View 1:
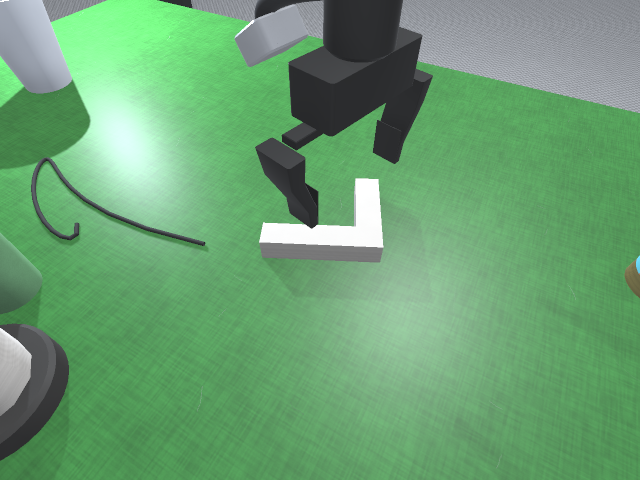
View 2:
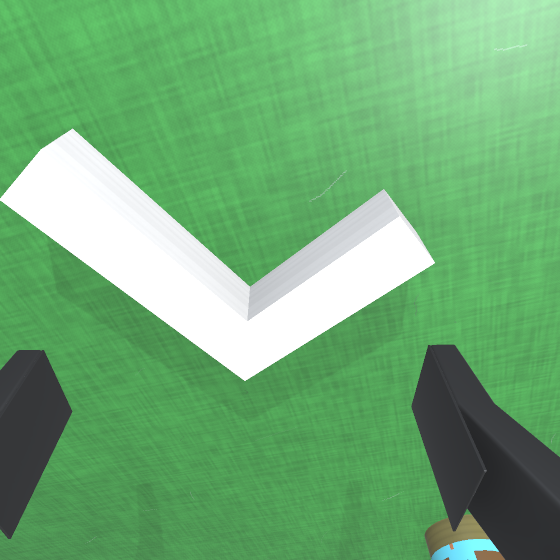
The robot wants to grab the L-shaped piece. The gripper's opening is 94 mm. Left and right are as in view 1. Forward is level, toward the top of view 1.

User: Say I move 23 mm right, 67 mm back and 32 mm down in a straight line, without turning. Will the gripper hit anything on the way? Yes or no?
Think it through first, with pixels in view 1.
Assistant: Path of the gripper's tip: [347, 185] to [380, 276]
Height above the table: 60 mm to 28 mm
Nothing is in the way.
Answer: No
